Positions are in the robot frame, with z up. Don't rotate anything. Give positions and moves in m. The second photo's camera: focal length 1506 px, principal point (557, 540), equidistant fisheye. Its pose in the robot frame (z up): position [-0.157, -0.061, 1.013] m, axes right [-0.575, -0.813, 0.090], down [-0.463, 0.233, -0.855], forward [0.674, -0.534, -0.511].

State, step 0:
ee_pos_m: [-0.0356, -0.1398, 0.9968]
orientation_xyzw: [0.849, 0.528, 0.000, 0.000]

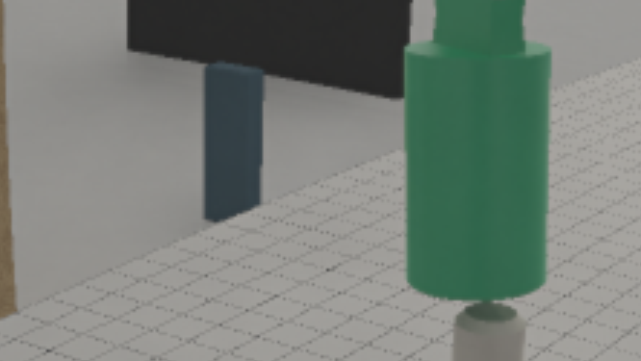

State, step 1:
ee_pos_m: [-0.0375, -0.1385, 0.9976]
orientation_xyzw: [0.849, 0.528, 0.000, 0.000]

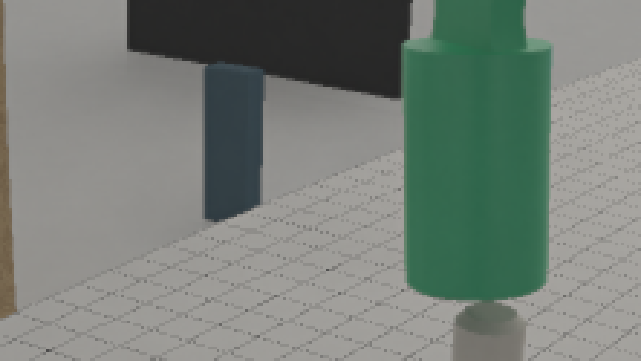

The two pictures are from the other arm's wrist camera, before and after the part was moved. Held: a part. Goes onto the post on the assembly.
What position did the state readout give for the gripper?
[-0.0375, -0.1385, 0.9976]
